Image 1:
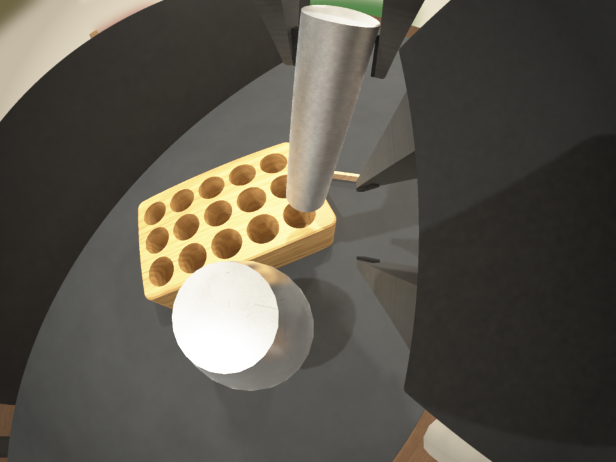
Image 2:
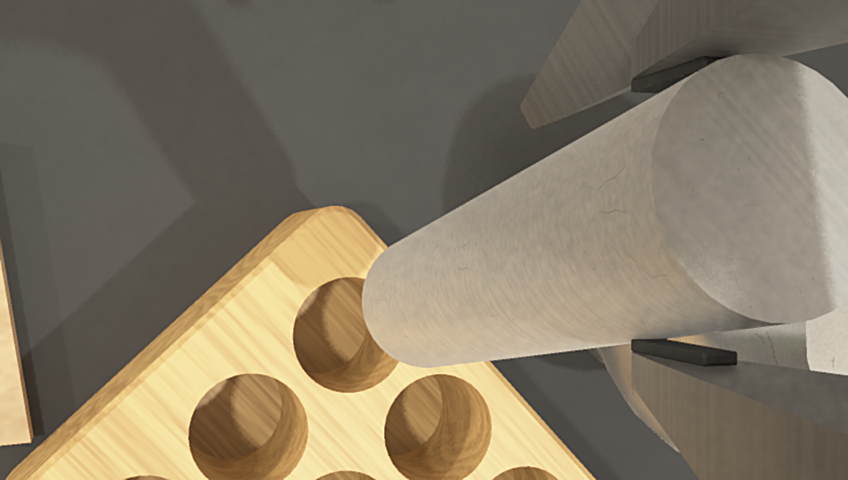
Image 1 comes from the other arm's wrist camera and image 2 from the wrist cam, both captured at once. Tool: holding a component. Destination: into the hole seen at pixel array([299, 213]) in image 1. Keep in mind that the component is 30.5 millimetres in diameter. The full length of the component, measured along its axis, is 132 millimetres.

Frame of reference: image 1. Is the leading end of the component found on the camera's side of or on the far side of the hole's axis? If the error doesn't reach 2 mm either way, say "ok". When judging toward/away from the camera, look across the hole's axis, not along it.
camera's side
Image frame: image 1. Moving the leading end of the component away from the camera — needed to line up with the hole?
yes
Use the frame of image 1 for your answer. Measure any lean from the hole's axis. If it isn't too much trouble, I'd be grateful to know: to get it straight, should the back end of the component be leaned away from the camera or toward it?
Away
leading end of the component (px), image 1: (305, 194)
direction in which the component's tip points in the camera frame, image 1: [-0.11, 0.41, 0.90]
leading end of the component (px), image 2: (426, 301)
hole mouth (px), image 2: (350, 334)
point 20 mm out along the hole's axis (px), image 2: (367, 341)
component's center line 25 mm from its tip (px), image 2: (461, 289)
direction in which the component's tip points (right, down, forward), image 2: [-0.29, 0.15, 0.95]
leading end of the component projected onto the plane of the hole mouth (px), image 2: (377, 293)
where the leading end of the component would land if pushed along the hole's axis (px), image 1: (307, 223)
